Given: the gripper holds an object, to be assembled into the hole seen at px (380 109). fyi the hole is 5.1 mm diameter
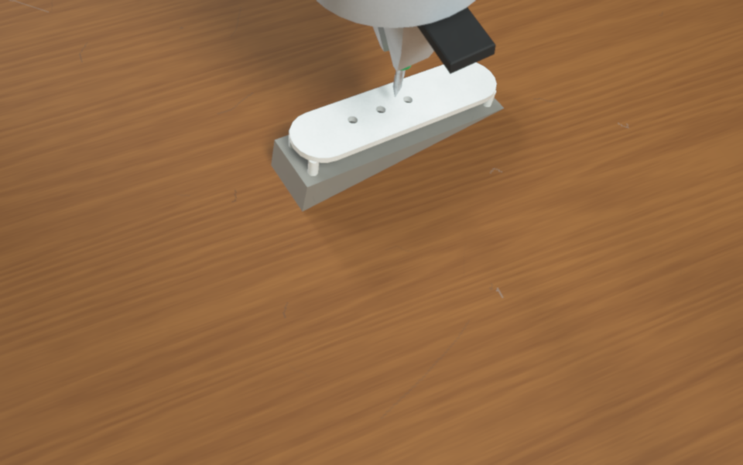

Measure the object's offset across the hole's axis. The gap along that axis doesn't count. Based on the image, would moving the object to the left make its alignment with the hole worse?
No
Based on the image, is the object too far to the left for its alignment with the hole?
No
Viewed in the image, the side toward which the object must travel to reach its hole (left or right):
Left
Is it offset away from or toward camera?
Away
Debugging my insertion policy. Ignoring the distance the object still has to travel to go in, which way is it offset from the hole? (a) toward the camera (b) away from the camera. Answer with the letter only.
b
